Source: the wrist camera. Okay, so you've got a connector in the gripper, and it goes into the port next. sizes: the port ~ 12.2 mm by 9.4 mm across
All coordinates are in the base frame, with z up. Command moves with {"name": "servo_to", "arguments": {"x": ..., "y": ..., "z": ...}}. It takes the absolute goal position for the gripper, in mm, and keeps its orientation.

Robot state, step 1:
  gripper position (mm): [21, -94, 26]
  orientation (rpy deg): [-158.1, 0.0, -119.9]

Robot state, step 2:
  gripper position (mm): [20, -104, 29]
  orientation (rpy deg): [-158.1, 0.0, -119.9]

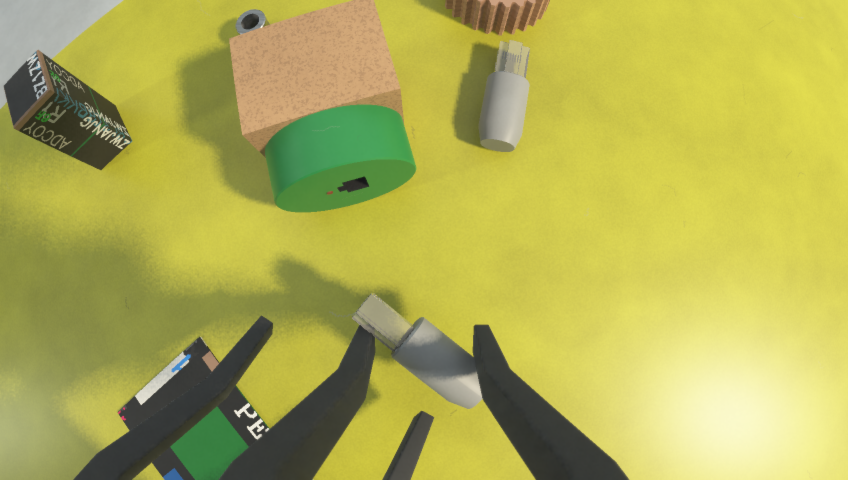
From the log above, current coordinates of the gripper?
[20, -104, 29]
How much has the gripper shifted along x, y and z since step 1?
[-1, -10, 3]
